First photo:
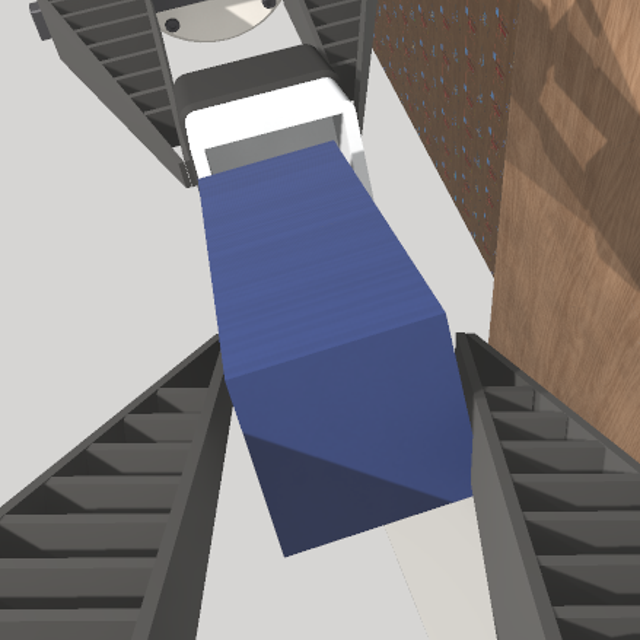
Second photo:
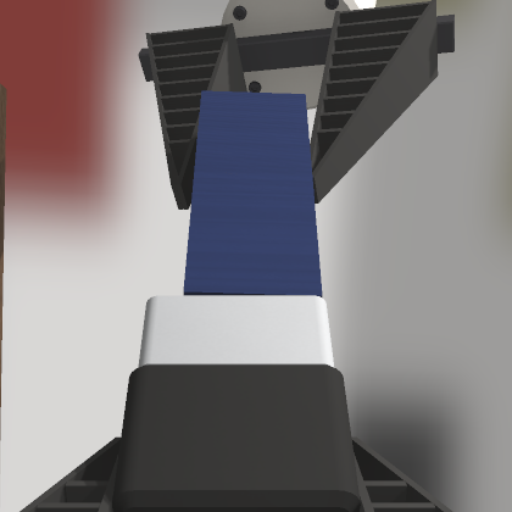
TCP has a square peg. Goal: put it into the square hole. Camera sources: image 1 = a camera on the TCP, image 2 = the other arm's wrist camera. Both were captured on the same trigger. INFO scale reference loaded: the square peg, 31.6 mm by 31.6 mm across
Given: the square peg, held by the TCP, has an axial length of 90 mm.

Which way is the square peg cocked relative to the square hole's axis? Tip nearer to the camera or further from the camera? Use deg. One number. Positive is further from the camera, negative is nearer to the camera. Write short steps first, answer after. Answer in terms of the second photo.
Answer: Tip at (250, 341)
50 mm back along its center line: (251, 214)
If it were straight, that would be at (248, 222)
The difference has a component of 7.9 px nearer to the camera
At about 2.93 px/mm, that's 7.9 / 2.93 = 2.7 mm
Its rear end leans asin(2.7 / 50) = 3° that way, so its tip points further from the camera
Answer: 3
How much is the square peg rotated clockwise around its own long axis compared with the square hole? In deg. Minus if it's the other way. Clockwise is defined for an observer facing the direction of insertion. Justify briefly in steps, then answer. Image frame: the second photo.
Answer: Across its tip, its midline runs from (184, 339) to (315, 343)
Matched to the square hole, that would run from (184, 341) to (315, 342)
So it's rolled about 1° anticlockwise
Answer: -1
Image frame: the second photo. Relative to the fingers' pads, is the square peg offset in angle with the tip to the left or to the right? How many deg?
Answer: right, 11°
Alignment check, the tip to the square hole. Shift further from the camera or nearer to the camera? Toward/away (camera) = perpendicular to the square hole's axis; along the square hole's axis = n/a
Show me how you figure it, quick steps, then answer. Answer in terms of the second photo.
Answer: The second photo: tip at (250, 341), square hole at (236, 360)
The first photo: tip at (284, 222), square hole at (289, 195)
Let g be the gap along the axis, d the offset away from the second photo's camera, and s the offset to the right in the second photo
s ≈ 3.4 mm
In the second photo it looks 4.6 mm out along the axis: 0.7 g - 0.71 d + 0.01 s = 4.6
In the first photo it looks 5.3 mm out along the axis: 0.4 g + 0.9 d - 0.15 s = 5.3
Solving: g = 9.0 mm, d = 2.5 mm
Answer: nearer
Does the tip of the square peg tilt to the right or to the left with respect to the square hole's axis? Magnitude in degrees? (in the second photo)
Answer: left, 1°
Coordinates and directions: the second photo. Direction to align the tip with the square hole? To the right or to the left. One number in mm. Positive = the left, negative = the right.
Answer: 3.4
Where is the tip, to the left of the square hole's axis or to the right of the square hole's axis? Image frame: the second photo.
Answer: right
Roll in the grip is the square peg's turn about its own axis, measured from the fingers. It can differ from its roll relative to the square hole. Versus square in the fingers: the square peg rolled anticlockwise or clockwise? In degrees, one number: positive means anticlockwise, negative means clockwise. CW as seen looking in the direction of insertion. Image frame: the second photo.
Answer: 13
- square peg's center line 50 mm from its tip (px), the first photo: (318, 317)
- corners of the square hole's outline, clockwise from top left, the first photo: (204, 149), (342, 112), (369, 237), (239, 273)
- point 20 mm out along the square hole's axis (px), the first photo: (304, 228)
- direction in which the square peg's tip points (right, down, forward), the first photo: [-0.19, -0.34, 0.92]
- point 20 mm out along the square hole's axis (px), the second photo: (236, 304)
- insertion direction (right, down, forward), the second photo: [0.00, 0.69, -0.72]
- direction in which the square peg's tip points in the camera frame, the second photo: [-0.02, 0.73, -0.68]
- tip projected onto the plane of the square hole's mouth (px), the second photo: (250, 368)
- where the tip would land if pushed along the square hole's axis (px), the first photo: (278, 207)
